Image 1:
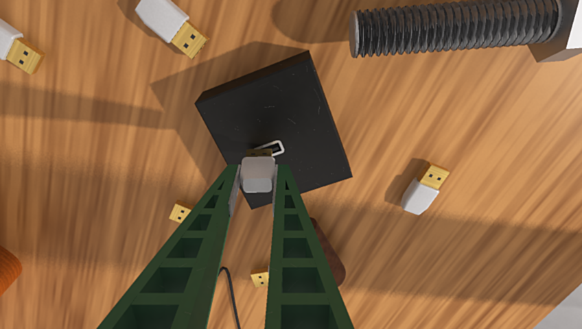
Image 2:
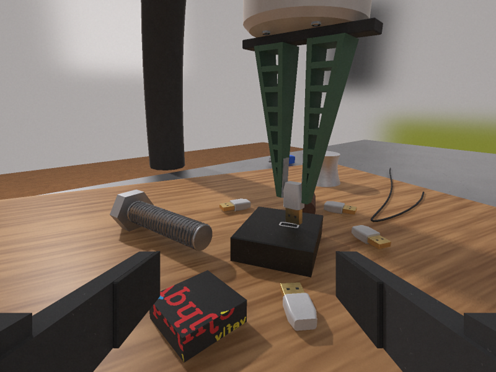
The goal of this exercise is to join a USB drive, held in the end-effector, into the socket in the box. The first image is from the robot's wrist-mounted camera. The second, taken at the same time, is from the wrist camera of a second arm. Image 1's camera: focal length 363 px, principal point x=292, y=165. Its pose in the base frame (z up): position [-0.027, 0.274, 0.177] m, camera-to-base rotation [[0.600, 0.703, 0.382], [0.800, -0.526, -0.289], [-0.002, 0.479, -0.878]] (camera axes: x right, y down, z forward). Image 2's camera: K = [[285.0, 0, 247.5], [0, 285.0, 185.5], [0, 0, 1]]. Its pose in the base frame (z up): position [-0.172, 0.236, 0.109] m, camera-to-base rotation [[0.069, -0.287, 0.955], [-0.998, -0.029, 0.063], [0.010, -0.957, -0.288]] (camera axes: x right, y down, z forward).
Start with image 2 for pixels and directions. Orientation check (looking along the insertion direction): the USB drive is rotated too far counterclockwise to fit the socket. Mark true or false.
False

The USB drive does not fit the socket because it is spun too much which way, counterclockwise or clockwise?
clockwise

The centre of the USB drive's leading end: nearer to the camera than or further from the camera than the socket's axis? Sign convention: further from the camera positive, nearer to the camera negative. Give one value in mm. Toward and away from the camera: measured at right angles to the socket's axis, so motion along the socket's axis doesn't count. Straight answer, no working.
-2.4

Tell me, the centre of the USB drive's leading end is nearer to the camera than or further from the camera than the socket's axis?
Nearer

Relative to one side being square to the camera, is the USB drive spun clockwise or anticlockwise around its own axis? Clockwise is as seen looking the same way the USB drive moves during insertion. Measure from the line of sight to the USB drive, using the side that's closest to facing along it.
Clockwise
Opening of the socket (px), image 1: x=268, y=150
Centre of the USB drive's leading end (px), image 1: x=259, y=153
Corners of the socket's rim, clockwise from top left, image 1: x=255, y=150, x=278, y=142, x=282, y=150, x=259, y=158
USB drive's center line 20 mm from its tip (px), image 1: x=258, y=173
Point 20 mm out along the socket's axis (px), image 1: x=265, y=170
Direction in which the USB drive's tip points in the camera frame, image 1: [-0.05, -0.46, 0.89]
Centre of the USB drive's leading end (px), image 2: x=293, y=222
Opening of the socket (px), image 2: x=289, y=224
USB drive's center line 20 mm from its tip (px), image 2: x=293, y=196
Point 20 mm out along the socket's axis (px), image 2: x=290, y=200
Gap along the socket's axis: 3.4 mm
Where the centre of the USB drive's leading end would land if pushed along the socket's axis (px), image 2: x=293, y=226
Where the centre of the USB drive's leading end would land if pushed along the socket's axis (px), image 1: x=260, y=149
